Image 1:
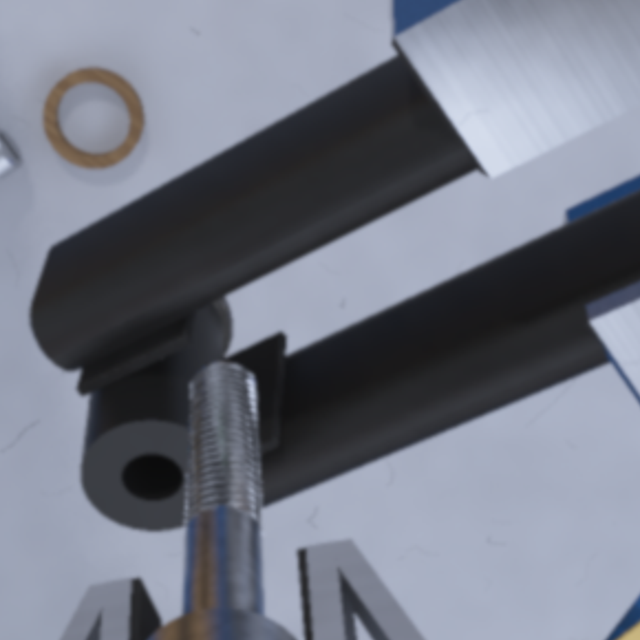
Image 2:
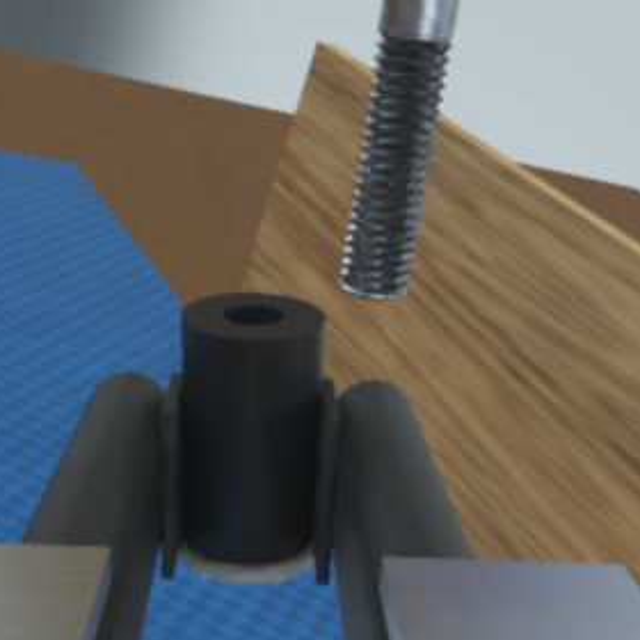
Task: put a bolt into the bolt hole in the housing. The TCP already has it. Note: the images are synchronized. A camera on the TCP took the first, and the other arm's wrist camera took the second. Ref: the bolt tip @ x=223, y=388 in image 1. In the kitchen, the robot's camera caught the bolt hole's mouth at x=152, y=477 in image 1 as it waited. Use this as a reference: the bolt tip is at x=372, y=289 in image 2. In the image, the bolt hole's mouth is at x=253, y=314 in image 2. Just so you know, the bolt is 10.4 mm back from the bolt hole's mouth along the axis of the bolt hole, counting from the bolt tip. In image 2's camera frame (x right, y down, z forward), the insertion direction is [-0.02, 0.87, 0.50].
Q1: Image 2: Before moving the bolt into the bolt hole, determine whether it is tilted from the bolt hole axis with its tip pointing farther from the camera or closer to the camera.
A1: farther
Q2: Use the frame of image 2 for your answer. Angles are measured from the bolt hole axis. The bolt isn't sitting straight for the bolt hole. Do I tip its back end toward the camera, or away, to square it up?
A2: Away
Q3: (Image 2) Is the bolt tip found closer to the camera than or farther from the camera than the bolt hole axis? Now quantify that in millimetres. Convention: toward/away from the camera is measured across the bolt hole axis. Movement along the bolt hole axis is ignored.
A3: 20.1 mm closer
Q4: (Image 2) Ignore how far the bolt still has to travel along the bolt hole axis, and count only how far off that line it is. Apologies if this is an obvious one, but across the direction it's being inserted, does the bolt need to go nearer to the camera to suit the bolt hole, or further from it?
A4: further
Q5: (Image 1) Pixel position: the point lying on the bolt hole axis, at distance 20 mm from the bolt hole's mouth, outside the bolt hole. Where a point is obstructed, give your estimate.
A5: x=146, y=590
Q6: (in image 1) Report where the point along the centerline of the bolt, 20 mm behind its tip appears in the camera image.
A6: x=223, y=493
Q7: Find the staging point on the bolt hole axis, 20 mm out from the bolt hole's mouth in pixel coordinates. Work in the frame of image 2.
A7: x=257, y=159
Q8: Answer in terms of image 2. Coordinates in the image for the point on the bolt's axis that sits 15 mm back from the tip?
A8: x=395, y=154
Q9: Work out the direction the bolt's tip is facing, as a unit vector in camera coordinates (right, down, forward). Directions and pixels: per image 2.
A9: [-0.10, 0.84, 0.54]
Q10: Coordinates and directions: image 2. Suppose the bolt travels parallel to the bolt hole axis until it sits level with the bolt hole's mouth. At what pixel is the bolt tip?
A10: x=365, y=375
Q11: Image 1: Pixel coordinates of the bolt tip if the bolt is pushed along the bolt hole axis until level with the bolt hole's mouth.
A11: x=222, y=336
